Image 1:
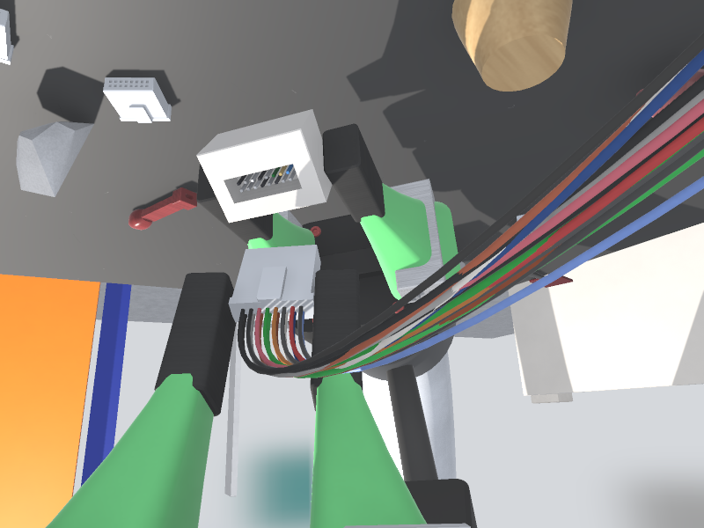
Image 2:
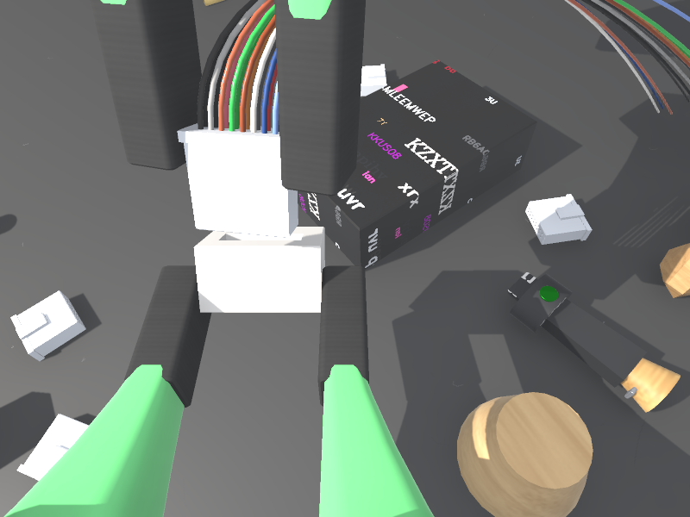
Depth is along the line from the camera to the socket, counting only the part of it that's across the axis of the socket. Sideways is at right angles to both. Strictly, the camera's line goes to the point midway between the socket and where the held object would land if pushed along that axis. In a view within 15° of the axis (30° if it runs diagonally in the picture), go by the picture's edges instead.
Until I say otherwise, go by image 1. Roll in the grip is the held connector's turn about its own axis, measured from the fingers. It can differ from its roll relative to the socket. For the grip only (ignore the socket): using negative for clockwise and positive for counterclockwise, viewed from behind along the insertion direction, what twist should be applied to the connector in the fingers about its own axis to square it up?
-5°
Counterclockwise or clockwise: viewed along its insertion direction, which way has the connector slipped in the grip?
It has slipped counterclockwise in the grip.
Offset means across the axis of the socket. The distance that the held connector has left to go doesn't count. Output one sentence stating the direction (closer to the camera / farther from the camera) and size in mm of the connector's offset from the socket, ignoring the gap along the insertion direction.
The connector is 12.6 mm farther from the camera.
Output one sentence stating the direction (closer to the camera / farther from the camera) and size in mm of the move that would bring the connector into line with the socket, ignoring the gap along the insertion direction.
Move it 12.6 mm closer to the camera.
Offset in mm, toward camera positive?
-12.6 mm
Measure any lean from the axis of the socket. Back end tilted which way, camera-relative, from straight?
Away from the camera.
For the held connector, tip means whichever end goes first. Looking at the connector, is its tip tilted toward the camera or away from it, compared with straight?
toward
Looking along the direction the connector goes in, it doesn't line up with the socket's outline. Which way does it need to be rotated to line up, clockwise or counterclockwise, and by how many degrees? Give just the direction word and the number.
counterclockwise 10
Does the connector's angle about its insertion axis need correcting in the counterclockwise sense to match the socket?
Yes.
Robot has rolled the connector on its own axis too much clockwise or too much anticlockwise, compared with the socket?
clockwise
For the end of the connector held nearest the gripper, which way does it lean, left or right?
right
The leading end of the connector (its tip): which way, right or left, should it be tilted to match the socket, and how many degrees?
Right, 9°
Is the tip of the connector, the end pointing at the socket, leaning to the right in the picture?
No
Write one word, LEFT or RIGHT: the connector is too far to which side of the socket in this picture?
RIGHT
